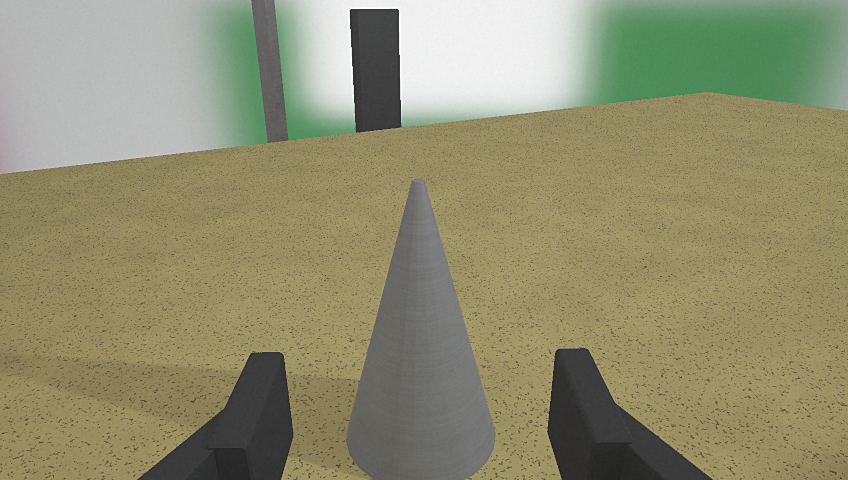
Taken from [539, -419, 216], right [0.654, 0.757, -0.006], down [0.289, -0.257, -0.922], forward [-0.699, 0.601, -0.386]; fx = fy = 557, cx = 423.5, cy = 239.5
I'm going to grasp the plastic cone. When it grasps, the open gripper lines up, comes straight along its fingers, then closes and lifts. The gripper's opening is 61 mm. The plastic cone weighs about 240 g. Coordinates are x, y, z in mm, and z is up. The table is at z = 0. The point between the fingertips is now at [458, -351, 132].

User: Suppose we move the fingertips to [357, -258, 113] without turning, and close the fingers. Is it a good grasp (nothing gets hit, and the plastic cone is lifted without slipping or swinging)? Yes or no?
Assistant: Yes

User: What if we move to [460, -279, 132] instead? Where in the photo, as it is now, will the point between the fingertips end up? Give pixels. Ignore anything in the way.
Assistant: [602, 299]

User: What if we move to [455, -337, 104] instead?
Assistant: [453, 451]

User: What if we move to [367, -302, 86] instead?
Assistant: [371, 332]

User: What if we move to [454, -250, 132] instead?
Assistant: [634, 266]

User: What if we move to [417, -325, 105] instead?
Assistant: [400, 370]

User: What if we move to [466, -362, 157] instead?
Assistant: [400, 336]

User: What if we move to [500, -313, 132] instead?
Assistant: [672, 412]

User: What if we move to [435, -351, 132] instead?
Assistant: [364, 352]
